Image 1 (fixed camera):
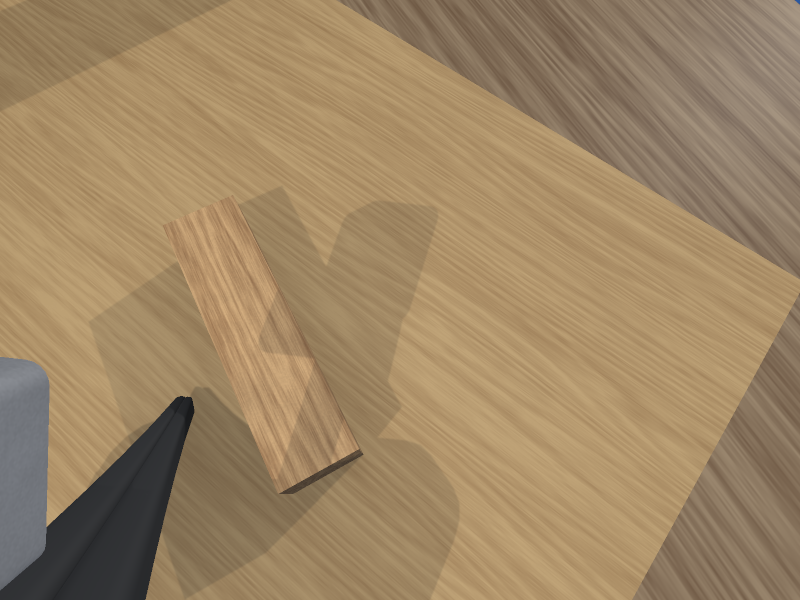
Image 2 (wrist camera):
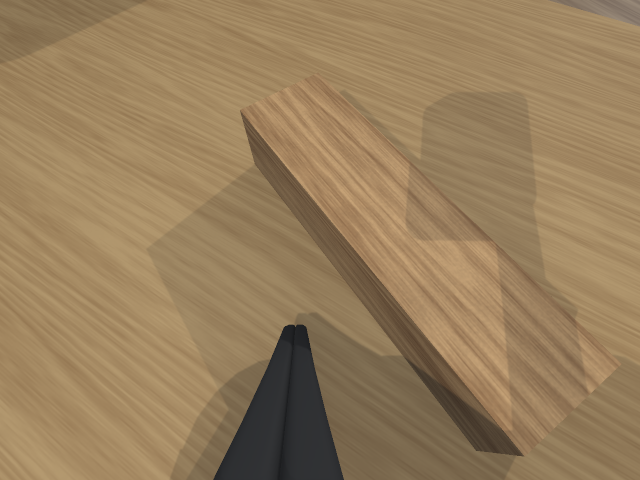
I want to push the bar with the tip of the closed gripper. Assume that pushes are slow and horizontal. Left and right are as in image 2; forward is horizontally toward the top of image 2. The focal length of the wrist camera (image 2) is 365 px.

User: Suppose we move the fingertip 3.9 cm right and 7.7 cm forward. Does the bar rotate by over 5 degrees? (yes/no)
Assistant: yes

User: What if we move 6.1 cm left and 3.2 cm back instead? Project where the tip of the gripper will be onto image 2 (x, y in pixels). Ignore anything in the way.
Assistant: (74, 449)

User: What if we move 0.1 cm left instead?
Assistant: (292, 333)
